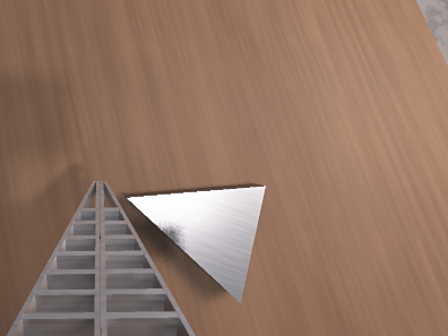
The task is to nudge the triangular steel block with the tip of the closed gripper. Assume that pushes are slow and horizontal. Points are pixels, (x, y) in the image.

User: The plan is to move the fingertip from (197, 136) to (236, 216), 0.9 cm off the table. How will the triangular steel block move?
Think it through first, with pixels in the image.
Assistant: In the image, it goes mostly down.
The center of mass is at (206, 224).
The push's line passes right of the center of mass.
Pushing down, right of the center of mass, turns it clockwise.
Answer: It slides, and turns clockwise by about 30° (seen from above).
